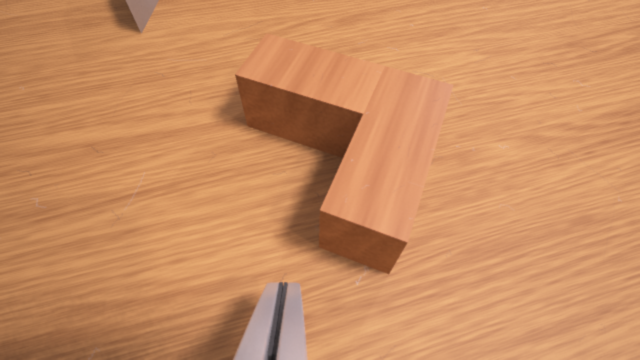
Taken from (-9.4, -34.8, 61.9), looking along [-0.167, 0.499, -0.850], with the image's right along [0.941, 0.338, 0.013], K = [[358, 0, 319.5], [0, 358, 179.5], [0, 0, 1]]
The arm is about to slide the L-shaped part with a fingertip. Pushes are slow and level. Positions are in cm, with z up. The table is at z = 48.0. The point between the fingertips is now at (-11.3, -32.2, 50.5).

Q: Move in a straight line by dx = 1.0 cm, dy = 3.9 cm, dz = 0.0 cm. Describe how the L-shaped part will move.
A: It slides, and turns counterclockwise by about 5° (seen from above).

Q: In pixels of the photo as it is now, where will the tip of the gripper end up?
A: (349, 195)

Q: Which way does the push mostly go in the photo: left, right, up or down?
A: up

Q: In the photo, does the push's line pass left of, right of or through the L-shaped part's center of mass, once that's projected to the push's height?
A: Right of it

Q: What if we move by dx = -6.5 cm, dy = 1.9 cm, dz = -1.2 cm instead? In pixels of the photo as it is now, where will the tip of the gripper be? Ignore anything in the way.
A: (154, 193)

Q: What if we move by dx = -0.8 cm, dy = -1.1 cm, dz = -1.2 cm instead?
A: (250, 319)

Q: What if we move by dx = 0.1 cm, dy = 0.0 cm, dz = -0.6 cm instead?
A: (286, 292)
